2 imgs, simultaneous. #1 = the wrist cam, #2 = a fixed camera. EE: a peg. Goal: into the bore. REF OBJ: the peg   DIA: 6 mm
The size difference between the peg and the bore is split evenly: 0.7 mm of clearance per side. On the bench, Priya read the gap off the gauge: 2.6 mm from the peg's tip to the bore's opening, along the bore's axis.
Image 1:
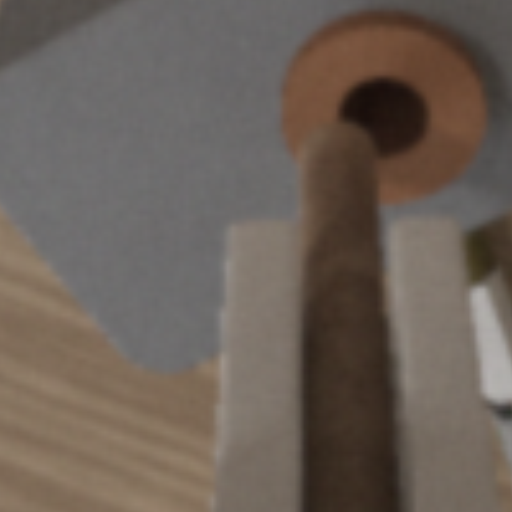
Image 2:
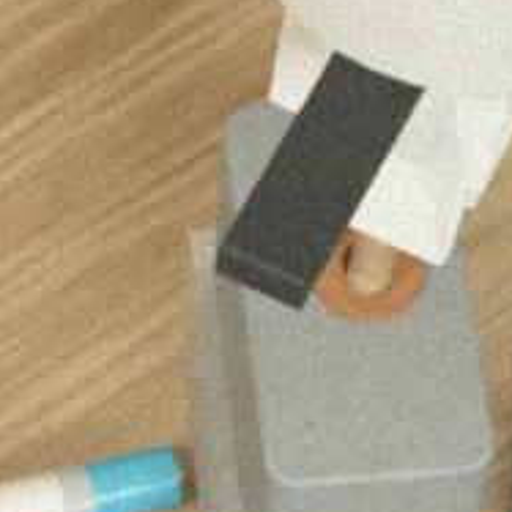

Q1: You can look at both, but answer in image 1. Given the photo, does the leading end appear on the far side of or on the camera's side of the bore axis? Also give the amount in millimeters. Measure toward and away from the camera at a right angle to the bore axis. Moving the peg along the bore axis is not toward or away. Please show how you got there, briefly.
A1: Image 1: leading end at (337, 153), bore at (383, 117)
Image 2: leading end at (368, 276), bore at (366, 262)
Let g be the gap along the axis, d the offset away from image 1's camera, and s the offset to the right in image 1
s ≈ -3.5 mm
In image 1 it looks 2.8 mm out along the axis: 0.51 g + 0.86 d + 0.02 s = 2.8
In image 2 it looks -2.0 mm out along the axis: 0.52 g - 0.28 d + 0.81 s = -2.0
Solving: g = 2.6 mm, d = 1.8 mm
So: far side, 1.8 mm
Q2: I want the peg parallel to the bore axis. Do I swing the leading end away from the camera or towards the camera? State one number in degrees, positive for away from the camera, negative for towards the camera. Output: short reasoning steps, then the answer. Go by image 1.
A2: Leading end at (337, 153)
30 mm back along its center line: (348, 418)
If it were straight, that would be at (322, 405)
The difference has a component of 12.5 px away from the camera
At about 12.55 px/mm, that's 12.5 / 12.55 = 1.0 mm
Its back end leans asin(1.0 / 30) = 2° that way, so its leading end points towards the camera
So: 2
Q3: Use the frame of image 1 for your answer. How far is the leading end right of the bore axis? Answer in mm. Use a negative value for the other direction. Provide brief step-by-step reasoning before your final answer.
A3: Leading end at (337, 153), bore at (383, 117)
Gap along the axis ≈ 2.6 mm
Pushed straight in, it lands at (338, 135)
Its miss has a component of 43.7 px left
Scale that way ≈ 12.52 px/mm
Offset = 43.7 / 12.52 = 3.5 mm
So: -3.5
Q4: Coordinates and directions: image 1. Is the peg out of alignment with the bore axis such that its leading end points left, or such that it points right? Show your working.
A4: Leading end at (337, 153)
30 mm back along its center line: (348, 418)
If it were straight, that would be at (322, 405)
The difference has a component of 26.9 px right
At about 15.78 px/mm, that's 26.9 / 15.78 = 1.7 mm
Its back end leans asin(1.7 / 30) = 3° that way, so its leading end points left
So: left
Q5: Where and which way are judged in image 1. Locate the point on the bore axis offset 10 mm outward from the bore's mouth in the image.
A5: (381, 186)
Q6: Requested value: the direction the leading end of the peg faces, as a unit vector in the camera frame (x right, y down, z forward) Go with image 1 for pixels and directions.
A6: [-0.04, -0.44, 0.90]
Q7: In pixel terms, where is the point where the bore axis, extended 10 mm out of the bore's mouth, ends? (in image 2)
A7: (372, 226)
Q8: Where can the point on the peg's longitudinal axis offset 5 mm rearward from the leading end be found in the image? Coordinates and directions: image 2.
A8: (373, 257)
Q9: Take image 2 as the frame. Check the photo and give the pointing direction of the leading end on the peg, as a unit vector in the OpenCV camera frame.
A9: [-0.06, 0.46, 0.89]
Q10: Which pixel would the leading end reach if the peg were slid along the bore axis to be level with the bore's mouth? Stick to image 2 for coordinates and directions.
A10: (367, 286)
